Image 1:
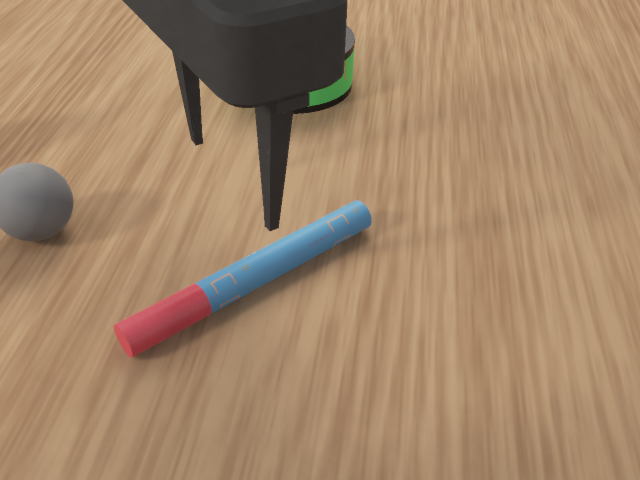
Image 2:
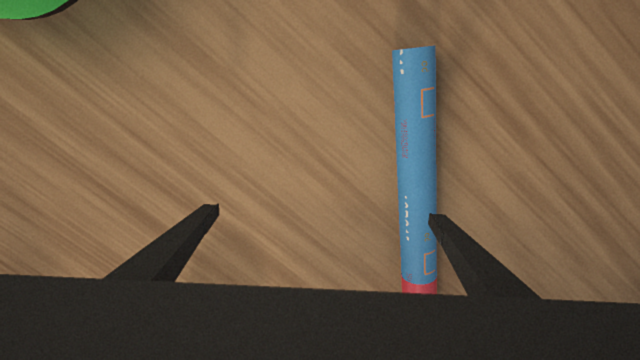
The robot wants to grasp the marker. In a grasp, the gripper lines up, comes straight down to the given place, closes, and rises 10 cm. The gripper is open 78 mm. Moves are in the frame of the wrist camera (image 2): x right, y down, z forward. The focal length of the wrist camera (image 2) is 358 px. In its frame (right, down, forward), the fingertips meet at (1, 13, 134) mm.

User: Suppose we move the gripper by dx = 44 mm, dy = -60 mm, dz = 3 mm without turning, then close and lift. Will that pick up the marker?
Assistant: Yes
